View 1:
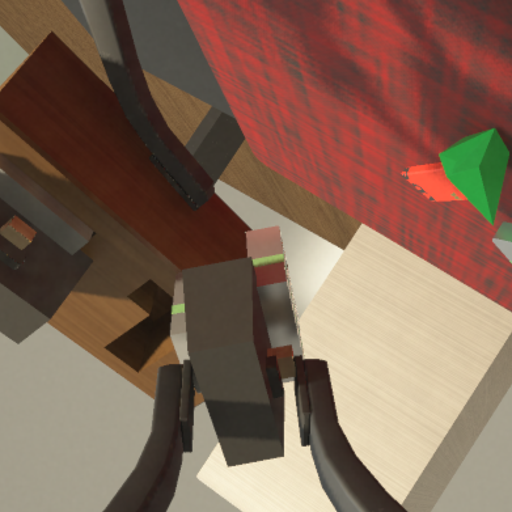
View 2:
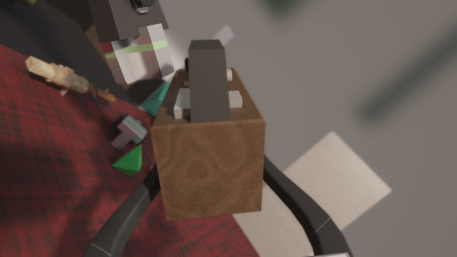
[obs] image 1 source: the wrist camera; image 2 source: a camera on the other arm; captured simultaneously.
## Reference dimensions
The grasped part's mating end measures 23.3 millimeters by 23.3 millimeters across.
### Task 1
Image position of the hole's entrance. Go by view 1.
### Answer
(155,337)
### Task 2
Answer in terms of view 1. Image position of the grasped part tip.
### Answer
(235,281)
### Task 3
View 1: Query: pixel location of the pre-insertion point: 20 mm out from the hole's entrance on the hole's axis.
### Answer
(137,399)
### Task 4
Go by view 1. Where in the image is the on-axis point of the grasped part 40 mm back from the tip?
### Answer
(239,405)
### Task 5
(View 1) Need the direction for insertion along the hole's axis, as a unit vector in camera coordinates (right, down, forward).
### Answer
[0.01, -0.70, 0.72]
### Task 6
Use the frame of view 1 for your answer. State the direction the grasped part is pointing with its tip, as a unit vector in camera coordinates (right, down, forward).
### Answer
[-0.12, -0.63, 0.77]
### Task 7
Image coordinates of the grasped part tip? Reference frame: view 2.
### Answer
(151,76)
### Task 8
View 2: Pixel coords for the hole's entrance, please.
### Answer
(207,77)
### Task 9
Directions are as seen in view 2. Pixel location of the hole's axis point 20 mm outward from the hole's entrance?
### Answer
(204,37)
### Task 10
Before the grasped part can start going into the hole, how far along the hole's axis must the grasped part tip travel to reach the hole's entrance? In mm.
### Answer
2 mm
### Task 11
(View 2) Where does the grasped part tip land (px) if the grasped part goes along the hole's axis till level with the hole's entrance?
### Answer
(151,81)
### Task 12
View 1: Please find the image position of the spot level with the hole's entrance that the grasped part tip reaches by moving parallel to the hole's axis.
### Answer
(236,274)
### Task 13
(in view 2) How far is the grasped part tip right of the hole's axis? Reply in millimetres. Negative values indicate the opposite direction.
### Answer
-28
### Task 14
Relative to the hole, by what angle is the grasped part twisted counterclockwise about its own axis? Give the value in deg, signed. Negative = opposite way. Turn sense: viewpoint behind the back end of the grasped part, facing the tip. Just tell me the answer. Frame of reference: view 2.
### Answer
-30
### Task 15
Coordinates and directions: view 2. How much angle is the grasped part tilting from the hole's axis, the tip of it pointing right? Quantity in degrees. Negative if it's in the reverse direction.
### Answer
+9
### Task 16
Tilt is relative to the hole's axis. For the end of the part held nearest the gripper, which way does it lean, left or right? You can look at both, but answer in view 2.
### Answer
left
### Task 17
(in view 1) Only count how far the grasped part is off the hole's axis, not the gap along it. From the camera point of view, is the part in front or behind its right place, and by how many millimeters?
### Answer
In front, 24 mm
